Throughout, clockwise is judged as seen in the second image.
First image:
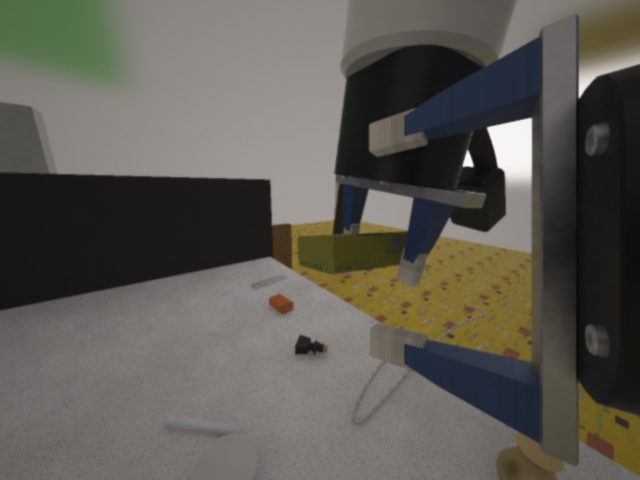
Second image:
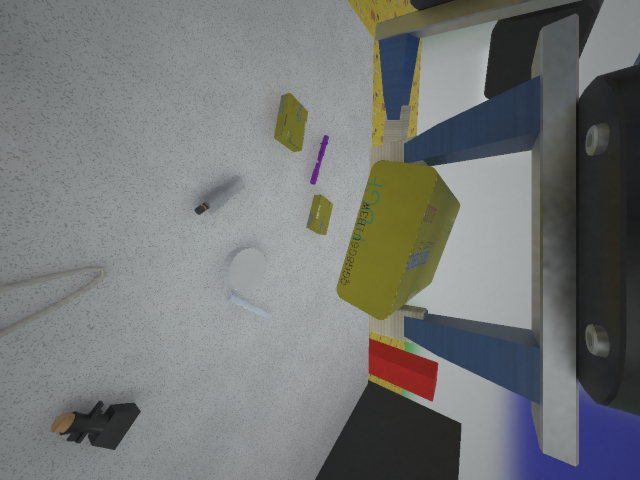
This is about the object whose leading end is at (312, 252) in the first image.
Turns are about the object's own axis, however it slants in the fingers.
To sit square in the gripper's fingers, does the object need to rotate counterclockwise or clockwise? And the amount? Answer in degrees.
counterclockwise, 18°
